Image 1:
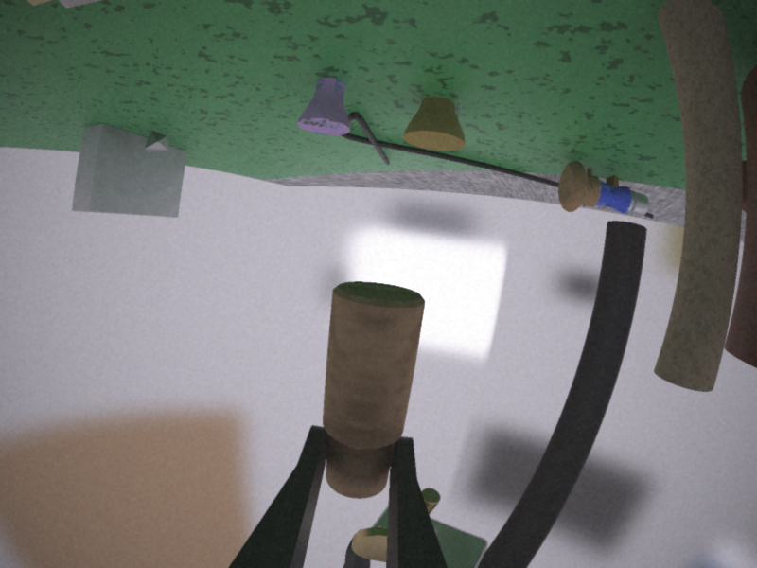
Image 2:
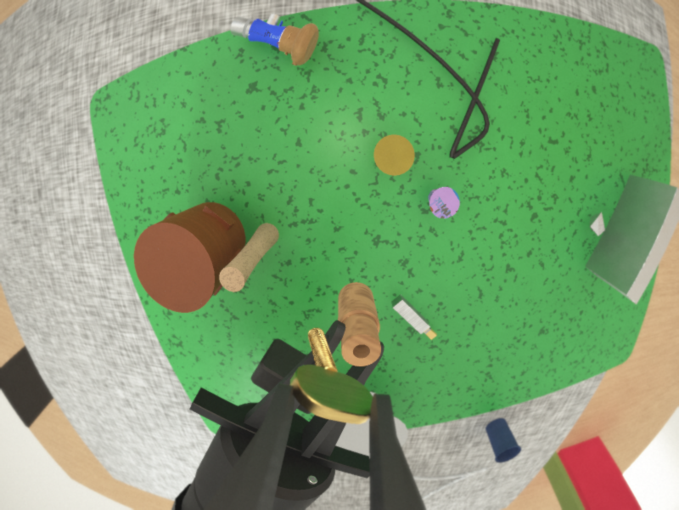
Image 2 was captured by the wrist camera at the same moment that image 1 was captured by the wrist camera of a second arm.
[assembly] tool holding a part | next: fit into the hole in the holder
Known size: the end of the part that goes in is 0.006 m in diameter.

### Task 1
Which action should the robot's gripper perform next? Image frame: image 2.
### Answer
Swing the part's tail end 13° to the left, pivoting on its leading end. Shift the part 17.5 mm to the right and 11.8 mm further from the camera. Then push it straight in.
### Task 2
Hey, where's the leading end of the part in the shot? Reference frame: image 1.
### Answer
(431, 495)
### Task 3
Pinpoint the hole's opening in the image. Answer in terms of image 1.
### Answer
(356, 478)
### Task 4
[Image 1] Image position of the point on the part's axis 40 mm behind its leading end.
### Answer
(382, 556)
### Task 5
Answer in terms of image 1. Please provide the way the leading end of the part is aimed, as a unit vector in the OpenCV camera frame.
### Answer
[0.32, -0.90, -0.28]
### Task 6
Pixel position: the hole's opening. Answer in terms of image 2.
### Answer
(361, 351)
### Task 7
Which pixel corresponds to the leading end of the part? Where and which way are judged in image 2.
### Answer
(315, 334)
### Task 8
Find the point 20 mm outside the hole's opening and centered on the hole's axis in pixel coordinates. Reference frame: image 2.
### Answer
(364, 384)
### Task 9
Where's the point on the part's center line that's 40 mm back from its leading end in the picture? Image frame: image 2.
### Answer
(341, 414)
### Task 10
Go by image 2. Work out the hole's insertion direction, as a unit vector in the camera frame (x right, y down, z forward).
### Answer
[0.00, -0.30, 0.95]
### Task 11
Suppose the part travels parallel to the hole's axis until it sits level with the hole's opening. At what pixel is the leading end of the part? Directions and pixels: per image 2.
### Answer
(316, 326)
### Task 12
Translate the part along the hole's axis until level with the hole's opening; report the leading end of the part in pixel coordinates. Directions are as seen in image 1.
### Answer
(435, 481)
